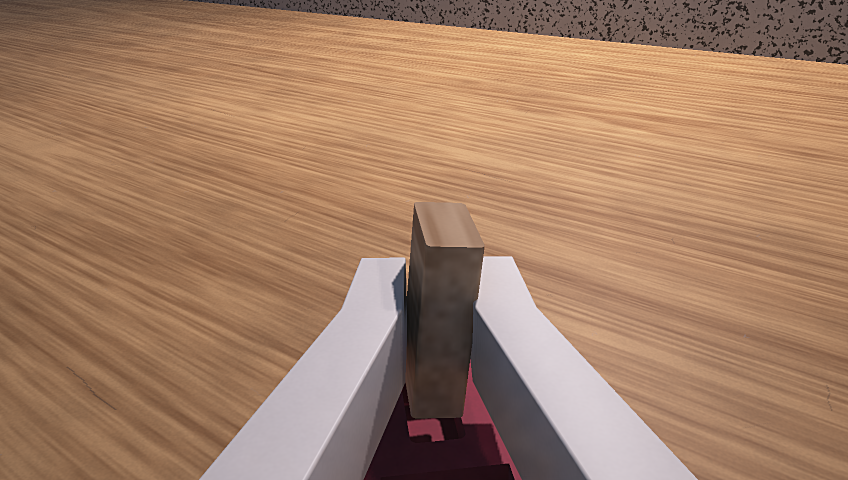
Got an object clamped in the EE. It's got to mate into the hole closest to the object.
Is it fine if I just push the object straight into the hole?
No. Swing the object's tail end 5 degrees left, pivoting on its tip. Then push it straight in.
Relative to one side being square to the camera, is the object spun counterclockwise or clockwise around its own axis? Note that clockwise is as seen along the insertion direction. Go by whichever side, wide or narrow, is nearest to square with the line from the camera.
counterclockwise
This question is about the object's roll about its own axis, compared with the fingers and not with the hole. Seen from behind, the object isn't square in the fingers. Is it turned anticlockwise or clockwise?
anticlockwise
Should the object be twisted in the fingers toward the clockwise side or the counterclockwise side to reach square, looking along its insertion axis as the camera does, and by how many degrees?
the clockwise side, 7 degrees
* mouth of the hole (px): [431, 405]
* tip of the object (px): [430, 385]
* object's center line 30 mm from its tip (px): [443, 258]
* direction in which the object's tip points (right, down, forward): [-0.08, 0.91, 0.41]
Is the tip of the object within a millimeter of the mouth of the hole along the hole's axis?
no
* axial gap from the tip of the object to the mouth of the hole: 5.3 mm
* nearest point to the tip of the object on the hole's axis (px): [430, 385]
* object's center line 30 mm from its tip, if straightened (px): [429, 259]
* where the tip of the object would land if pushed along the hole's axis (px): [431, 405]
